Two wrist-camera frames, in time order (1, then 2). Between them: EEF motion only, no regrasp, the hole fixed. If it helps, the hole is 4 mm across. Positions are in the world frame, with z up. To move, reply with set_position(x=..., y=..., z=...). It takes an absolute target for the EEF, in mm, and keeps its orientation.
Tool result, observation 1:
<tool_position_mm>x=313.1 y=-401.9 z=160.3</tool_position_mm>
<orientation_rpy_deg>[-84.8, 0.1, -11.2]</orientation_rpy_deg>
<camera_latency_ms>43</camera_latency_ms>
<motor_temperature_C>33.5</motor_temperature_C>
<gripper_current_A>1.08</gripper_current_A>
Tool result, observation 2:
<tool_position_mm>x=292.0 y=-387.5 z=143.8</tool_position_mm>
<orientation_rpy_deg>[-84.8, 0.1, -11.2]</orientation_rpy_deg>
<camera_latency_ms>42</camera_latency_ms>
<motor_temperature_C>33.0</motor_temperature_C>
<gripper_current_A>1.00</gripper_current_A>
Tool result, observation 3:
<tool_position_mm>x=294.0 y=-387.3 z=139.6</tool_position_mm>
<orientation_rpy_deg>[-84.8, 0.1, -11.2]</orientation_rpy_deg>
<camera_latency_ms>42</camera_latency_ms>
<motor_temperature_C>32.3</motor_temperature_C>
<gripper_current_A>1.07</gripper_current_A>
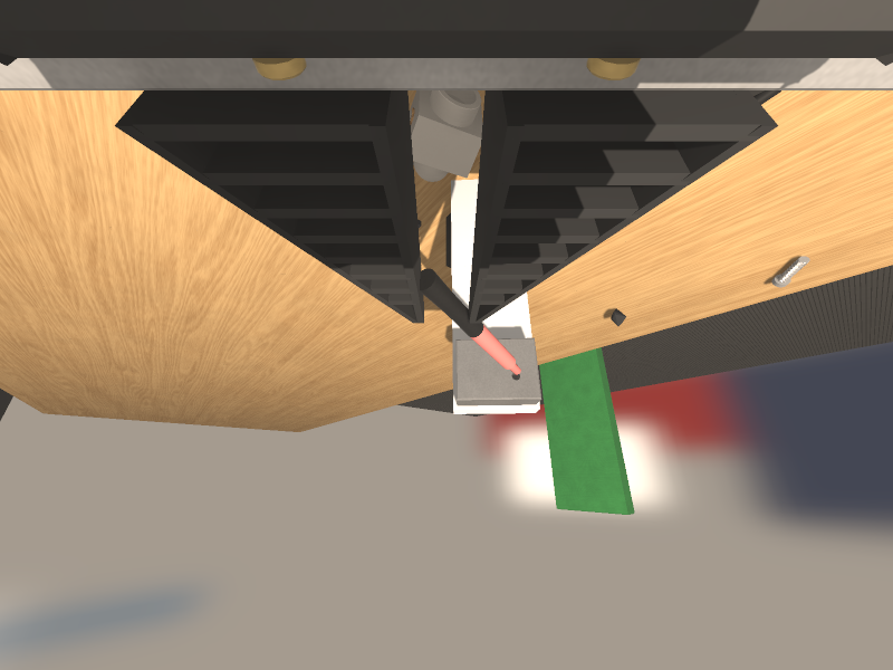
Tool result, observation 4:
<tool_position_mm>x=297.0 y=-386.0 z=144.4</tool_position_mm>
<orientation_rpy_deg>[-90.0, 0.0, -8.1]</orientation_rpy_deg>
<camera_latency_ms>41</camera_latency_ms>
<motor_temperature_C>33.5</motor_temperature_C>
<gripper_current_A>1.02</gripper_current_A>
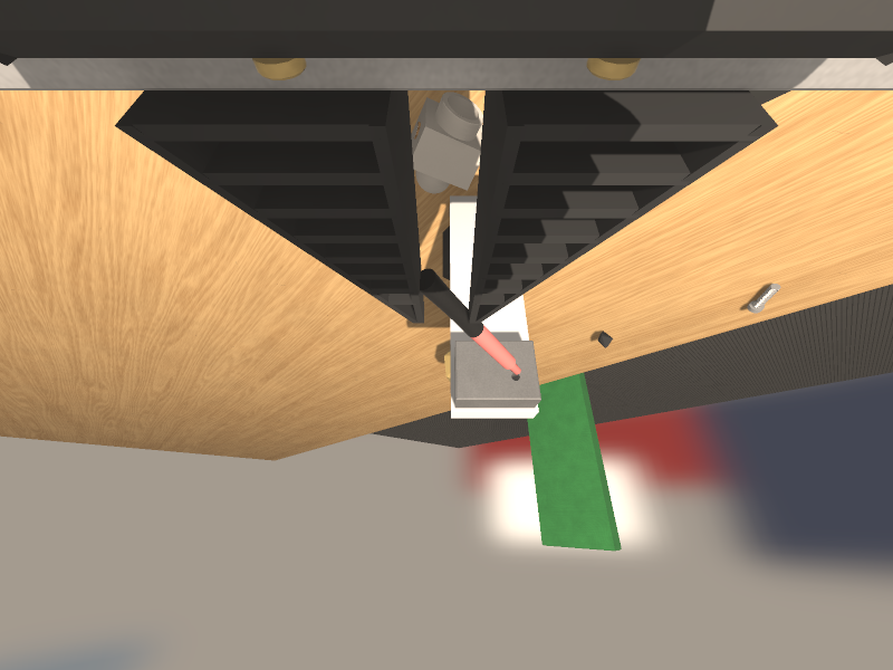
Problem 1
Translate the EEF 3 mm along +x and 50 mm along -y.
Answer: set_position(x=300.0, y=-436.0, z=144.4)
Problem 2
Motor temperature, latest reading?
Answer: 33.5 C
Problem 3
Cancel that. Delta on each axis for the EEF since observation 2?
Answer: x=5.0 y=1.5 z=0.6
